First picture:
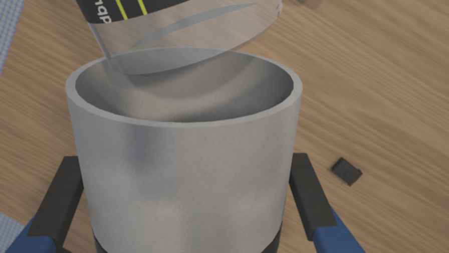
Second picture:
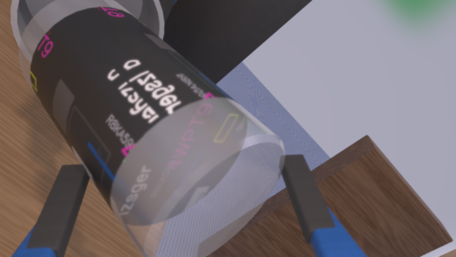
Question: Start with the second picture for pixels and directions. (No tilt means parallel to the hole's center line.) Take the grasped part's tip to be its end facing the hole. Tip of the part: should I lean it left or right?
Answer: Right.

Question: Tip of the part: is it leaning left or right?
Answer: Left.

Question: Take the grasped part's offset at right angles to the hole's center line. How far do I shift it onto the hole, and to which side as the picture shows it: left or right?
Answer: 7.3 mm to the right

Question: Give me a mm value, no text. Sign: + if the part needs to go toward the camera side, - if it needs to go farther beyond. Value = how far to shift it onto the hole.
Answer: 7.3

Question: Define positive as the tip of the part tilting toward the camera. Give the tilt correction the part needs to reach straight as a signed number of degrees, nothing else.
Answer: -6
